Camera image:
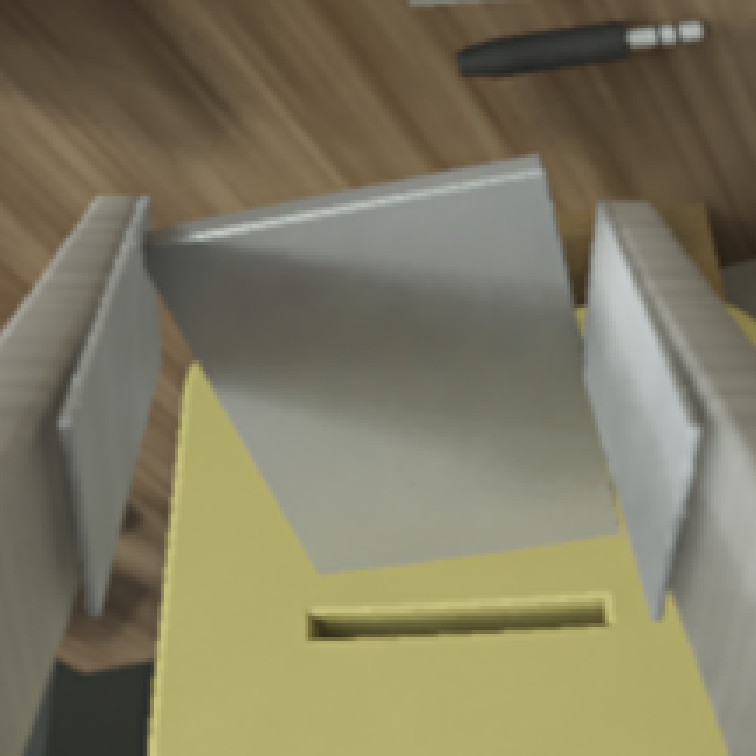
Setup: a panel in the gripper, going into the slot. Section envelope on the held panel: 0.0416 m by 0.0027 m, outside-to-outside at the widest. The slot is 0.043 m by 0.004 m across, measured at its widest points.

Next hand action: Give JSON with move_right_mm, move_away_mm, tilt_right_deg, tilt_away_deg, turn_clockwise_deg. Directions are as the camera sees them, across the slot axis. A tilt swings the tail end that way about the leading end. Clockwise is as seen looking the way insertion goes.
{"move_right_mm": -2.0, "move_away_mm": -3.7, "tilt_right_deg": 9, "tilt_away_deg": -5, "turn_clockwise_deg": 0}
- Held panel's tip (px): (466, 549)
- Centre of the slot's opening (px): (459, 618)
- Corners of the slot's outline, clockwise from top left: (310, 612), (607, 596), (609, 621), (309, 637)
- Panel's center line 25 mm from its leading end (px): (425, 441)
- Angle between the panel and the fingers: 73°
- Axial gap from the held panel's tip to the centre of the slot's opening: 14.0 mm
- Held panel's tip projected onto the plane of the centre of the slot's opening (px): (470, 594)
